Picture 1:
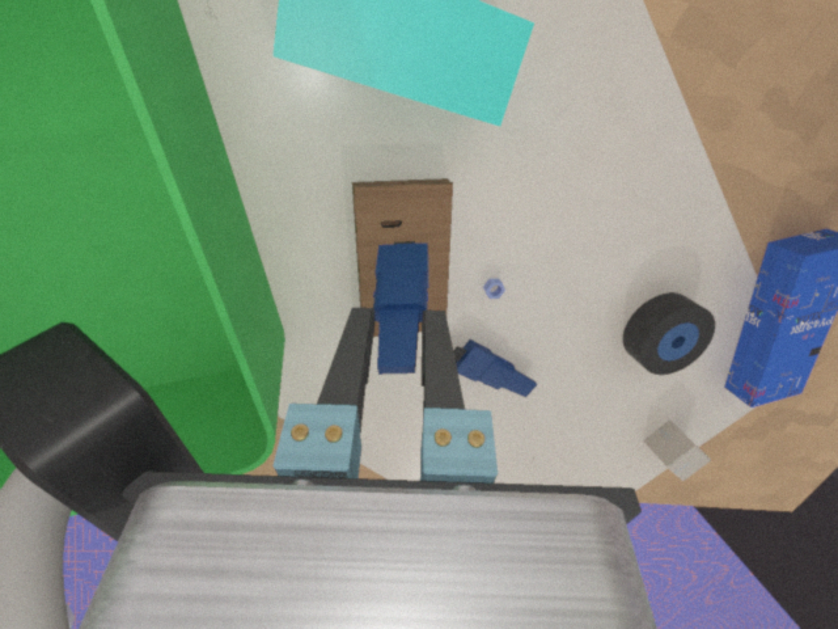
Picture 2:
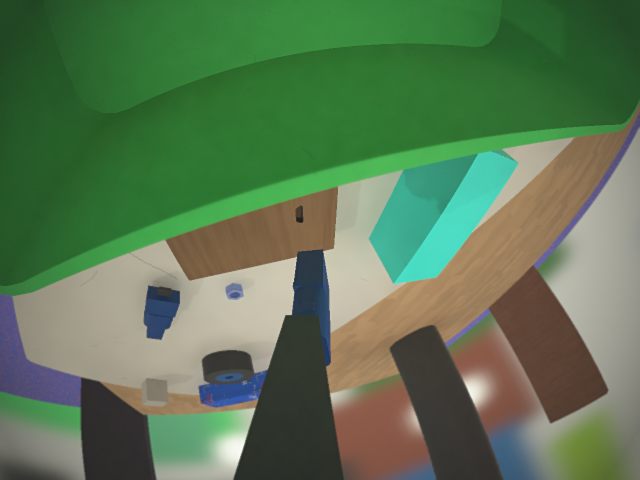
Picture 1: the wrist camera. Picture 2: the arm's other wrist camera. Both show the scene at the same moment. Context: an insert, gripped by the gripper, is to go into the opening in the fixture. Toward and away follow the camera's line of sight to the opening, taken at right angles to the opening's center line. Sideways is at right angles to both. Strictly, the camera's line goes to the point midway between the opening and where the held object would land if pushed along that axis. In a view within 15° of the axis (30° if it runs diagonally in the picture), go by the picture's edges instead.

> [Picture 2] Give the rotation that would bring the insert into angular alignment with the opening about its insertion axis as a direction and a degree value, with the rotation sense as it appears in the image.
clockwise 6 deg
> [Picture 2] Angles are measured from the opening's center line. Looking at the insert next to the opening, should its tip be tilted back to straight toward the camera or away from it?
Its tip should be tilted back toward the camera.
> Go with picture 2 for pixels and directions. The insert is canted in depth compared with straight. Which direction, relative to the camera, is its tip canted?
Away from the camera
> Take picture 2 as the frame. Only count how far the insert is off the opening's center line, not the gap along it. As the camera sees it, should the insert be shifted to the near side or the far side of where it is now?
the near side
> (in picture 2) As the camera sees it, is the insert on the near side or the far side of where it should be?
the far side
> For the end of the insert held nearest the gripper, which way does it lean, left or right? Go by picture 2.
left
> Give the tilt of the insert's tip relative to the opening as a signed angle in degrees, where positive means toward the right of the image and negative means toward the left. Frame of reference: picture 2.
+14°
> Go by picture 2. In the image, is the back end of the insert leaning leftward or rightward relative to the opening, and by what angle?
Leftward, 14°
